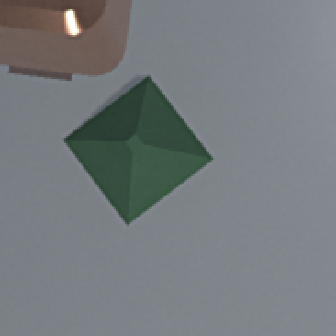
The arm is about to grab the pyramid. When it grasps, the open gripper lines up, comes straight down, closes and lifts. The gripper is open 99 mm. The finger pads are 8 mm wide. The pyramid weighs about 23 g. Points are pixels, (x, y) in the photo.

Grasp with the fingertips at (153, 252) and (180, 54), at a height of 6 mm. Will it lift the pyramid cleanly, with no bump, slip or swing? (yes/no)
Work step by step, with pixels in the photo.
Way in: clear.
The fingers overlap it by 13 mm from their tips.
They meet a corner or a slope.
That's too steep for friction to hold.
Answer: no
